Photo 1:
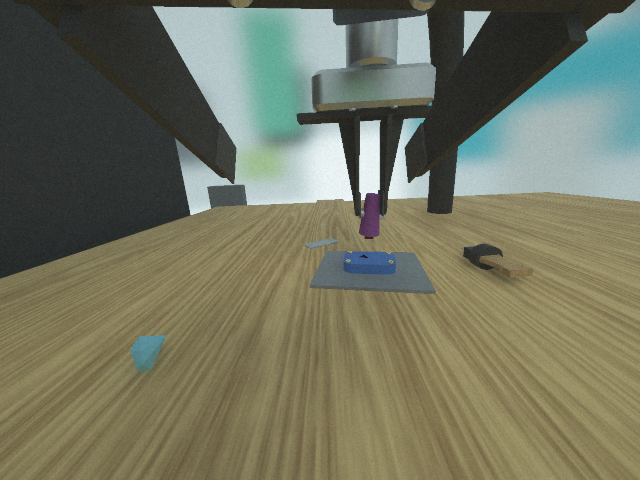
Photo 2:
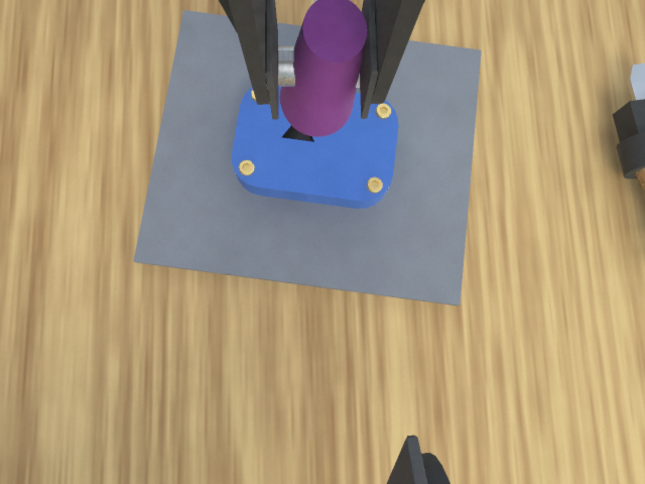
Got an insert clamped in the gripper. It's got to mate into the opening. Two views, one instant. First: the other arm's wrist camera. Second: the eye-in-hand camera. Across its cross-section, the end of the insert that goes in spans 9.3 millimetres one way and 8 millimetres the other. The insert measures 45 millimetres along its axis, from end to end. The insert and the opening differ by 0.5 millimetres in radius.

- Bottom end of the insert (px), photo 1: [368, 238]
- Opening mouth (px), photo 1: [363, 256]
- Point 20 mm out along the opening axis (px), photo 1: [363, 238]
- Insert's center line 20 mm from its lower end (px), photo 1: [370, 219]
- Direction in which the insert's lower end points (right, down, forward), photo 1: [-0.03, 0.93, 0.35]
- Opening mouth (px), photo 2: [299, 130]
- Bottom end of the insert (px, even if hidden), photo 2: [315, 104]
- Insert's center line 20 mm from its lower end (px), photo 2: [322, 76]
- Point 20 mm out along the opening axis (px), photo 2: [298, 103]
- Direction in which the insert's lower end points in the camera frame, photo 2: [-0.10, 0.10, 0.99]
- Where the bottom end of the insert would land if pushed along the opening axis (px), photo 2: [314, 131]
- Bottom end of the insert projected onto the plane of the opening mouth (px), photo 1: [368, 256]
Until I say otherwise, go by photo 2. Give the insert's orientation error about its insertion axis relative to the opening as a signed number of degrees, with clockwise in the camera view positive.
-8.6°
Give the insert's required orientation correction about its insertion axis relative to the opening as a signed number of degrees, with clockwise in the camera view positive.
8.6°
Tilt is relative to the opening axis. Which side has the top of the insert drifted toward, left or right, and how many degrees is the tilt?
Right, 4.5°
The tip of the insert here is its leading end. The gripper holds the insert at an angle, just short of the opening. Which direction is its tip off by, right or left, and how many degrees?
Left, 4.5 degrees
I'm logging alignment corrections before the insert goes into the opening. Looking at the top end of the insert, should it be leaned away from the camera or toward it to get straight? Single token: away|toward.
away
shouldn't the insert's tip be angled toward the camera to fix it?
yes
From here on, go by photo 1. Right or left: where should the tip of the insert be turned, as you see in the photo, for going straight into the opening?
right
